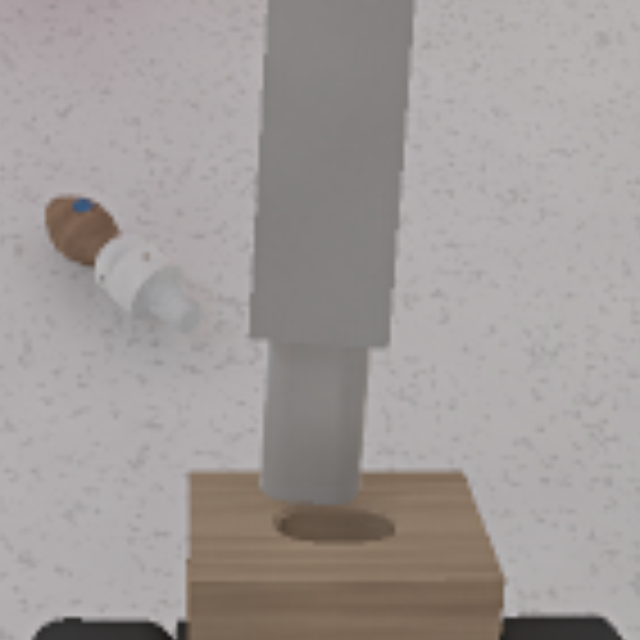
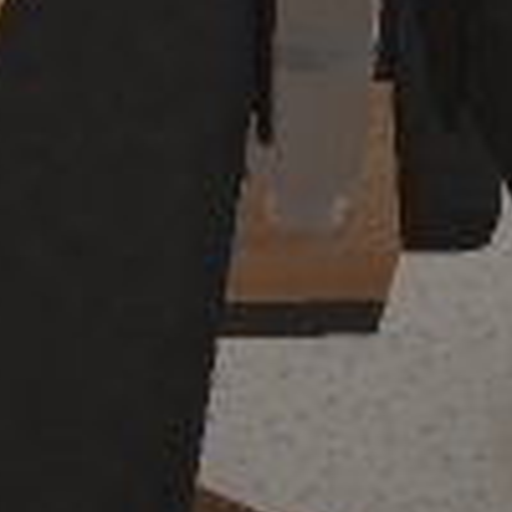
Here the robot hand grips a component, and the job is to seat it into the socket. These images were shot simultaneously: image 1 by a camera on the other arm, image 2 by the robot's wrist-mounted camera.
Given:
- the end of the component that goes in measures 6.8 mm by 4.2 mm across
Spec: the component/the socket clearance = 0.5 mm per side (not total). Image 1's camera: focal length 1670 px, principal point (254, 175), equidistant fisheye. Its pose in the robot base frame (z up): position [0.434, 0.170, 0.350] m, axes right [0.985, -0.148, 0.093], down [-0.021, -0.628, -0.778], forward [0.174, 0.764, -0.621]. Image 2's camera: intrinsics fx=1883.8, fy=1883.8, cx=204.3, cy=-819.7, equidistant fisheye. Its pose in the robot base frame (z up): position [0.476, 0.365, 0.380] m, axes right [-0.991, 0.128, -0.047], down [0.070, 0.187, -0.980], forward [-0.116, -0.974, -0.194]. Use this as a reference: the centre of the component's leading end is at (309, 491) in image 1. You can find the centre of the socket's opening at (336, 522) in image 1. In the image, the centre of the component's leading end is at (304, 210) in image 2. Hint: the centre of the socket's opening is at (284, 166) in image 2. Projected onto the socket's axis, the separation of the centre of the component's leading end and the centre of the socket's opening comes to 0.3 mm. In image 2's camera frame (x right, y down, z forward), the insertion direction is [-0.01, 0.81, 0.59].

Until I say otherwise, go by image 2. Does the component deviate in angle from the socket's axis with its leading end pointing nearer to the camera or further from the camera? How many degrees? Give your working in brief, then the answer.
Leading end at (304, 210)
30 mm back along its center line: (312, 64)
If it were straight, that would be at (326, 58)
The difference has a component of 7.0 px nearer to the camera
At about 11.75 px/mm, that's 7.0 / 11.75 = 0.6 mm
Its tail end leans asin(0.6 / 30) = 1° that way, so its leading end points further from the camera
Answer: 1 deg further
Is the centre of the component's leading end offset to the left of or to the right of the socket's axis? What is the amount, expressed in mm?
2.1 mm right
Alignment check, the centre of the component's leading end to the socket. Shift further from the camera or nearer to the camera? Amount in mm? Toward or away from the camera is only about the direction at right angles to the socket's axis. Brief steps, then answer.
Image 2: leading end at (304, 210), socket at (284, 166)
Image 1: leading end at (309, 491), socket at (336, 522)
Let g be the gap along the axis, d the offset away from image 2's camera, and s the offset to the right in image 2
s ≈ 2.1 mm
In image 2 it looks -3.7 mm out along the axis: 0.41 g + 0.91 d - 0.01 s = -3.7
In image 1 it looks 2.1 mm out along the axis: 0.9 g - 0.43 d + 0.02 s = 2.1
Solving: g = 0.3 mm, d = -4.2 mm
Answer: 4.2 mm further
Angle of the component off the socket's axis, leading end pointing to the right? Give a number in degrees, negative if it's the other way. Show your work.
Leading end at (304, 210)
30 mm back along its center line: (312, 64)
If it were straight, that would be at (326, 58)
The difference has a component of 12.9 px to the left
At about 13.66 px/mm, that's 12.9 / 13.66 = 0.9 mm
Its tail end leans asin(0.9 / 30) = 2° that way, so its leading end points to the right
Answer: 2
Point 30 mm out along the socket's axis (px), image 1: (354, 73)
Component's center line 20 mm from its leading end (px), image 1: (328, 208)
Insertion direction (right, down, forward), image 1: [-0.02, 0.97, 0.24]
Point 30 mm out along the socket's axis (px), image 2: (303, 9)
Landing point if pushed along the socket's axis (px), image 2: (303, 211)
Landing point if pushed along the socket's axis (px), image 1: (308, 495)
